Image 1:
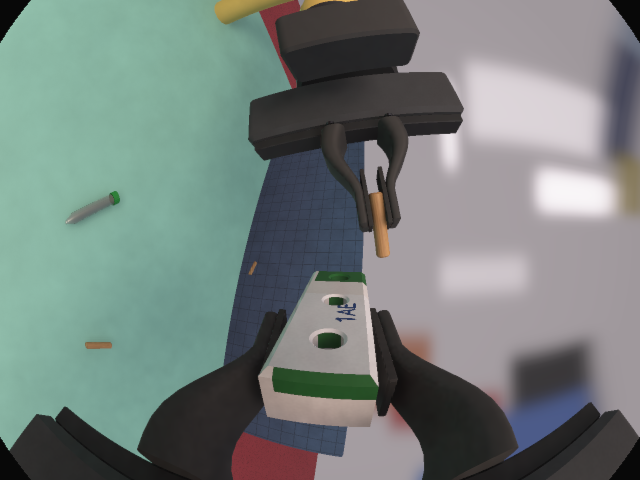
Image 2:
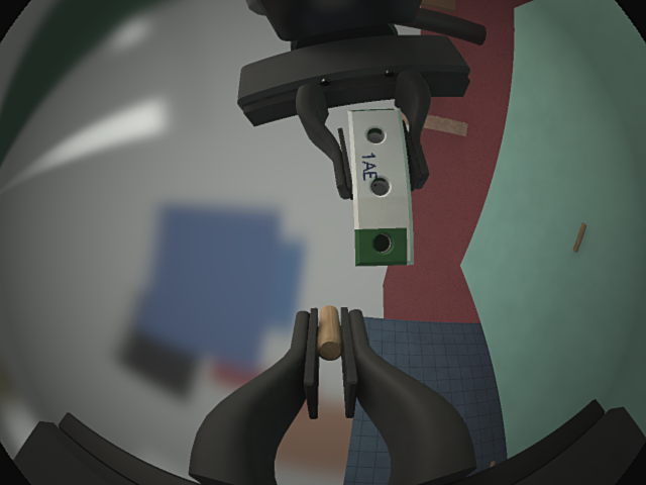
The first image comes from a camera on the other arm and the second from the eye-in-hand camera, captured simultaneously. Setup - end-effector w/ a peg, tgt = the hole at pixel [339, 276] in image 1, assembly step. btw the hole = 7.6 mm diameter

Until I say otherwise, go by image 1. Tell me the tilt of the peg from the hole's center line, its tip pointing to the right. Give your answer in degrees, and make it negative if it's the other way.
9
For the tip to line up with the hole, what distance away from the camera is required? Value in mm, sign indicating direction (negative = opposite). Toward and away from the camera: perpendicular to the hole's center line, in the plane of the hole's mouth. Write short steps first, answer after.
Tip at (383, 256), hole at (339, 276)
Gap along the axis ≈ 2.4 mm
Pushed straight in, it lands at (383, 260)
Its miss has a component of 17.5 px further from the camera
Scale that way ≈ 0.61 px/mm
Offset = 17.5 / 0.61 = 28.7 mm
Final answer: -28.7
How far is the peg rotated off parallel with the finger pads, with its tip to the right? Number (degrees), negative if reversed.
0
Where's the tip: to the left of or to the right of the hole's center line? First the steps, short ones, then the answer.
Tip at (383, 256), hole at (339, 276)
Gap along the axis ≈ 2.4 mm
Pushed straight in, it lands at (383, 260)
Its miss has a component of 42.2 px to the right
Scale that way ≈ 2.11 px/mm
Offset = 42.2 / 2.11 = 20.0 mm
Final answer: right
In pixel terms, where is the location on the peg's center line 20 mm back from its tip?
(378, 218)
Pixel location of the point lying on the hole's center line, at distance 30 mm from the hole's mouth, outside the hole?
(340, 204)
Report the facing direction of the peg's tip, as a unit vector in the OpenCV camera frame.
[0.16, 0.98, 0.14]
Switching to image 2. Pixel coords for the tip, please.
(329, 313)
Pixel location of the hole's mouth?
(382, 243)
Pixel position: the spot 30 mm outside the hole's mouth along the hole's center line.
(391, 243)
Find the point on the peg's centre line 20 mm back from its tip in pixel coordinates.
(329, 332)
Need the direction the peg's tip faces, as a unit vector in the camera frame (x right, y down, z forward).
[0.02, -0.01, 1.00]
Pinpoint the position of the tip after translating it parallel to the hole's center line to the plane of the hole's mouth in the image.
(330, 311)
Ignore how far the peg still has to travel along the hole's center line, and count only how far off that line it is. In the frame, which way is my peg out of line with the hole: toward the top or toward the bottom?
bottom
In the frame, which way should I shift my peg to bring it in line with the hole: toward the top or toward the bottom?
top
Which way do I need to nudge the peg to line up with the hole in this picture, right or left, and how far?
Right, 20.8 mm
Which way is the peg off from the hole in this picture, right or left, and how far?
Left, 20.8 mm
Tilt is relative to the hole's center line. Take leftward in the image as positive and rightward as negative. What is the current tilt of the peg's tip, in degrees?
9°
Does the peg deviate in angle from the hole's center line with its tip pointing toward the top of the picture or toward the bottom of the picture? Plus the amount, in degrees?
0 degrees
